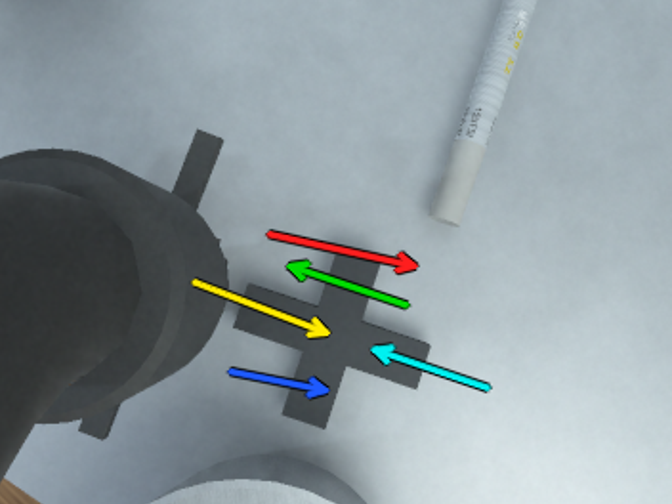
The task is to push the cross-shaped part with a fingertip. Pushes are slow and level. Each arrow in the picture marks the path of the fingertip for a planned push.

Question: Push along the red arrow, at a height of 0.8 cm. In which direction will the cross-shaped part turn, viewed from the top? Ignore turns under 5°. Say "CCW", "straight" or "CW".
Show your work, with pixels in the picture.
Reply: The push goes from [270, 234] to [414, 266].
In the picture, it goes mostly right.
The center of mass is at [332, 335].
The push's line passes above the center of mass.
Pushing right, above the center of mass, turns it clockwise.
Answer: CW
